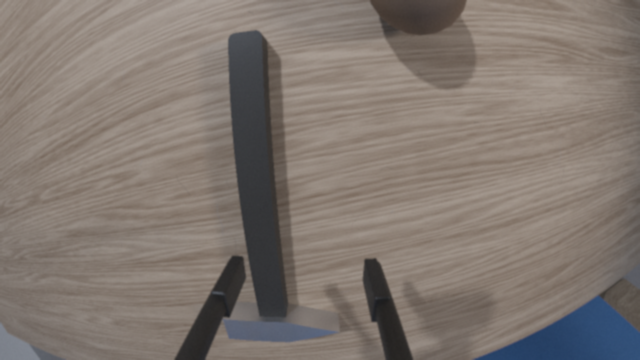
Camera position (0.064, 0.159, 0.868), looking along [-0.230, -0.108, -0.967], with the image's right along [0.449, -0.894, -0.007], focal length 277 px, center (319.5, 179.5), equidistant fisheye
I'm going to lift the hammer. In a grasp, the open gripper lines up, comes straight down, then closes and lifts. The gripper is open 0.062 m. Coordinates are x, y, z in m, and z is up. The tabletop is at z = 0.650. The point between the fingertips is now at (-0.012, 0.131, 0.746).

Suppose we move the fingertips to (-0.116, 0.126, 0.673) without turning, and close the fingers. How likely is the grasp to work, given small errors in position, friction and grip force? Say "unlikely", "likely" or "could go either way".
could go either way
